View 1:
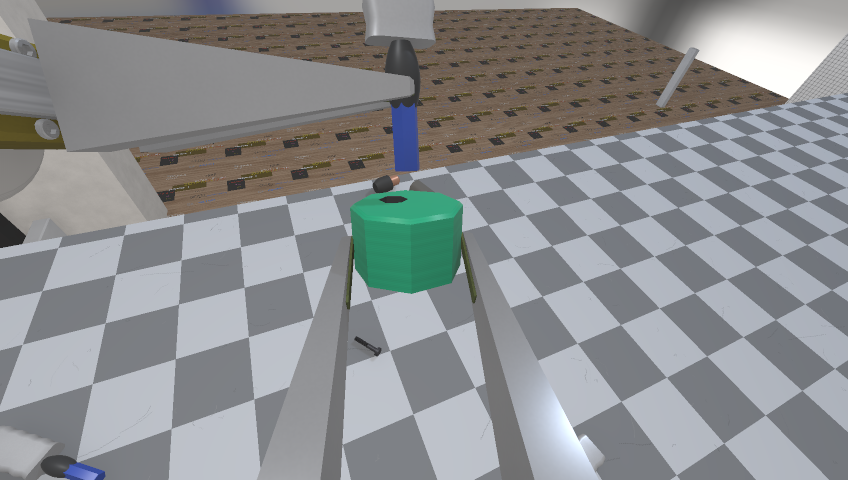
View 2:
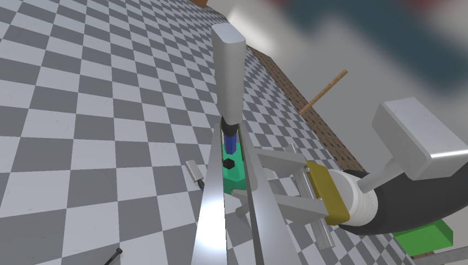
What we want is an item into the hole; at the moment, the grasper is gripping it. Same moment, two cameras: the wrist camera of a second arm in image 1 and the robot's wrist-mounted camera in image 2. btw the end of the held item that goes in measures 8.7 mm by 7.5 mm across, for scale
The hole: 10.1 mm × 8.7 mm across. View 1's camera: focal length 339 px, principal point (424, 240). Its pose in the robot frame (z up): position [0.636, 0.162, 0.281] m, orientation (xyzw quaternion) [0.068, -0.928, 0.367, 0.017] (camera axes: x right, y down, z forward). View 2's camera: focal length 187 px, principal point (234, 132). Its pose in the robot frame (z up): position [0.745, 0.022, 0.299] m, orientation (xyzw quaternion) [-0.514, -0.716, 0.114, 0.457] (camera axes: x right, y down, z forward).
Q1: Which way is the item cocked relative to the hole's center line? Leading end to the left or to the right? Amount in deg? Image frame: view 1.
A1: 2° right

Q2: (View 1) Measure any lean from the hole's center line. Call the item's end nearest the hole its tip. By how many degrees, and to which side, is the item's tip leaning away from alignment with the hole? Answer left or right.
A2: 2 degrees, right

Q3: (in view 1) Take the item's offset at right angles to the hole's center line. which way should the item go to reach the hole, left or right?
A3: left

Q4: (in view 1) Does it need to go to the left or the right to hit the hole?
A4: left

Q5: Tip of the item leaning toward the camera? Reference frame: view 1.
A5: Yes

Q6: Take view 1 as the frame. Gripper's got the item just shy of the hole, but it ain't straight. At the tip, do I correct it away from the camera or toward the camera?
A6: Away

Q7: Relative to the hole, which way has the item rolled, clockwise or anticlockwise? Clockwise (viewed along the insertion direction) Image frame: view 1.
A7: anticlockwise

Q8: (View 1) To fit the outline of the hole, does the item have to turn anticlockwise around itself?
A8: no
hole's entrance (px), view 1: (393, 199)
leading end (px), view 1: (407, 170)
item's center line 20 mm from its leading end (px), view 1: (404, 107)
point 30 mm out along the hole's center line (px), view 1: (390, 106)
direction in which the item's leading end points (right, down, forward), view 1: [0.04, 0.97, 0.25]
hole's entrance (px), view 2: (228, 163)
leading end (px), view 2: (230, 150)
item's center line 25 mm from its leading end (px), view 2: (229, 127)
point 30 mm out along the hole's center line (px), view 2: (233, 137)
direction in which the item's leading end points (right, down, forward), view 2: [0.00, 0.65, 0.76]
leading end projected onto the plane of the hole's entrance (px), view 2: (228, 158)
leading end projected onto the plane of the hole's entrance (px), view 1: (408, 199)
